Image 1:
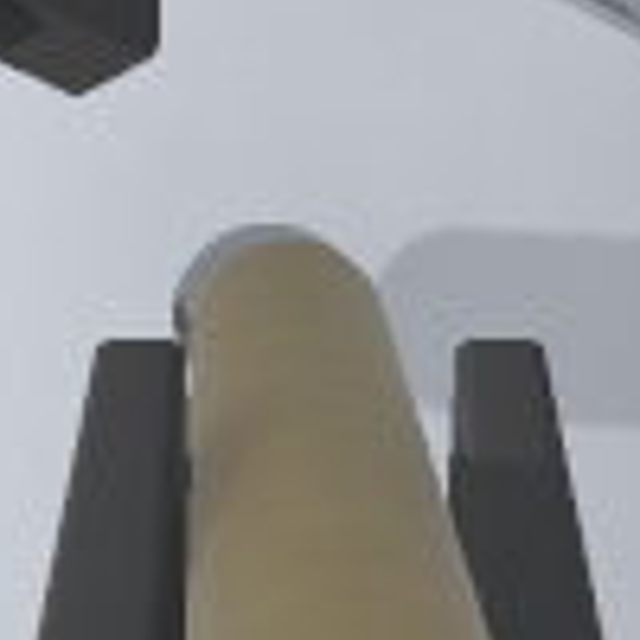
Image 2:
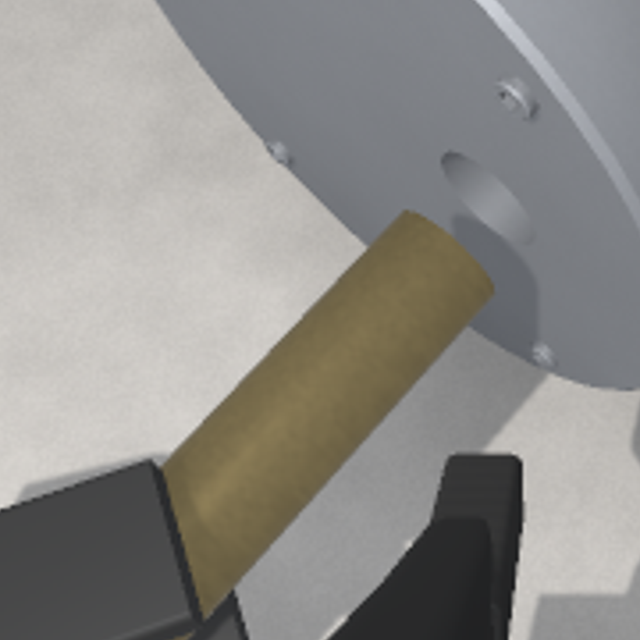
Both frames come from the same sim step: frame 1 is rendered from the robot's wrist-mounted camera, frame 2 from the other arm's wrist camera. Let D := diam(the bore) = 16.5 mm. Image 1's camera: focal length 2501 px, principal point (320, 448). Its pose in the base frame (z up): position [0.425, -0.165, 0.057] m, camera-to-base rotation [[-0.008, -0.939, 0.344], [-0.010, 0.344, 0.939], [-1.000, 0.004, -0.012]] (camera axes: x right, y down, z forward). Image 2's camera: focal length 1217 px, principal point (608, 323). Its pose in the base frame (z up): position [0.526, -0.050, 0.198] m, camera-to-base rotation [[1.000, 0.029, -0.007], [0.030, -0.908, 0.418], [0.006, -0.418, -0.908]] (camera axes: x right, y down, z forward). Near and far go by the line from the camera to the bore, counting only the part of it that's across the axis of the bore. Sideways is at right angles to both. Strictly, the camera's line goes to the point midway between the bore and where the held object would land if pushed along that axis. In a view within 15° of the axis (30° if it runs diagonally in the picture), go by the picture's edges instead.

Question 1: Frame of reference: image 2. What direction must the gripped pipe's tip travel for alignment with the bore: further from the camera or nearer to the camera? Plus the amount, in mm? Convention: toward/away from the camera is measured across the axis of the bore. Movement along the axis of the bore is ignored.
1.2 mm nearer
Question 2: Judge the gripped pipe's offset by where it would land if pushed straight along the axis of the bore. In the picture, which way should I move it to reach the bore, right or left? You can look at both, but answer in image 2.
left
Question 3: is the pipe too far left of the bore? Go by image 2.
no
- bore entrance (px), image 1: (269, 316)
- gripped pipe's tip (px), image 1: (288, 335)
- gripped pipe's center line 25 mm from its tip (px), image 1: (301, 416)
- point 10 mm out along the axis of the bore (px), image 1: (268, 347)
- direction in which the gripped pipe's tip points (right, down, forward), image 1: [-0.05, -0.28, 0.96]
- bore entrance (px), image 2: (487, 199)
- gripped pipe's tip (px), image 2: (447, 254)
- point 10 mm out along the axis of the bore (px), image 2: (436, 251)
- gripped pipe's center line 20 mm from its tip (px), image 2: (343, 368)
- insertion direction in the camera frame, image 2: [0.63, -0.70, 0.33]
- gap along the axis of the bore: 8.9 mm
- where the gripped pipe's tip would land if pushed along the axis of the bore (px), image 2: (492, 208)
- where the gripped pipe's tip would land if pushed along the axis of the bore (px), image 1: (288, 308)
